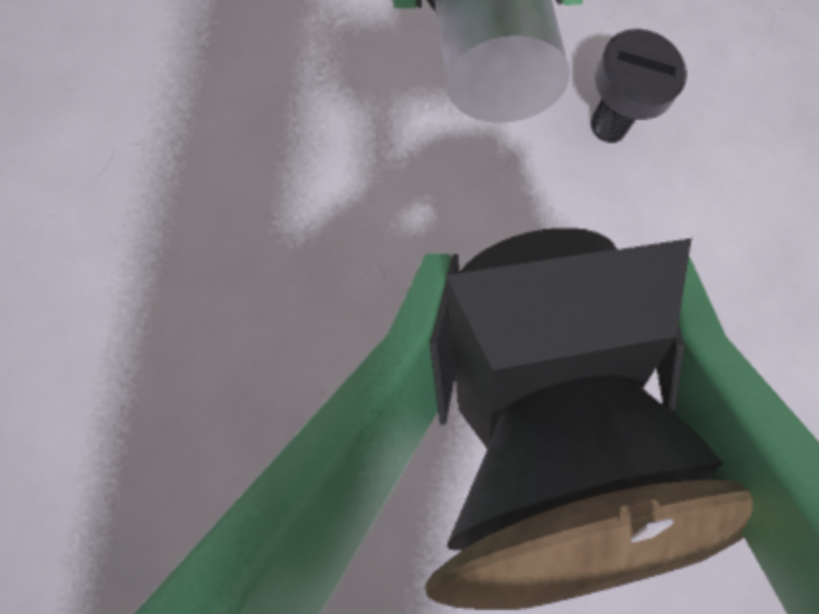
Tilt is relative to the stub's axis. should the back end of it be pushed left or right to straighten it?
left
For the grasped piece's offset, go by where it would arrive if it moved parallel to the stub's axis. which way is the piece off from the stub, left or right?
left
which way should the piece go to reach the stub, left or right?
right
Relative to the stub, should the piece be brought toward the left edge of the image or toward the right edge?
It should be brought toward the right edge.
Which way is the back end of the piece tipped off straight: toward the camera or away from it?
The back end is tipped toward the camera.
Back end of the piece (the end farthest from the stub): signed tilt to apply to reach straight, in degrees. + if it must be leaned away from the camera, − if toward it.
2°
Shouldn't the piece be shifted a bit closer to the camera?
Yes
